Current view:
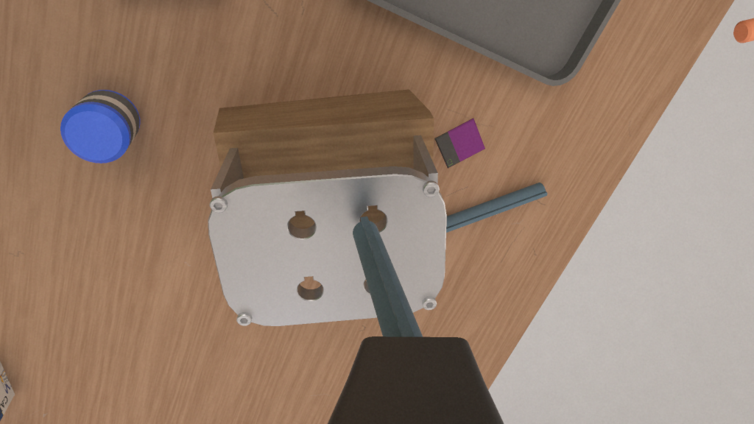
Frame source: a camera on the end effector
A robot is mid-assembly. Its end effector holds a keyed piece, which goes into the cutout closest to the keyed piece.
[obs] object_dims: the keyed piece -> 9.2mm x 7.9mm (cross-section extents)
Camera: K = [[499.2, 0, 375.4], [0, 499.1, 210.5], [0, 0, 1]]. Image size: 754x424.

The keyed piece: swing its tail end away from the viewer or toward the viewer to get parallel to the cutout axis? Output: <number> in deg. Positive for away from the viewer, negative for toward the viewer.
7
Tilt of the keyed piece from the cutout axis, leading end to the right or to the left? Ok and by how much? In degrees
left, 6°
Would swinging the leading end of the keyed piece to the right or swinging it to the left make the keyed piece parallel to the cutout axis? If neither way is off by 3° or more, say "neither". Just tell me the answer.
right
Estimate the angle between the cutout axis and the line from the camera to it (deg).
31°
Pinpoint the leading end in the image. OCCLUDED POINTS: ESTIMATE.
[365, 231]
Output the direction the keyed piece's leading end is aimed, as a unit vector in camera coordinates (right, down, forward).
[-0.16, -0.36, 0.92]
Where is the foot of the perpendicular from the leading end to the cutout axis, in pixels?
[374, 230]
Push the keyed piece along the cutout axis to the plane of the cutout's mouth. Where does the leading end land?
[364, 223]
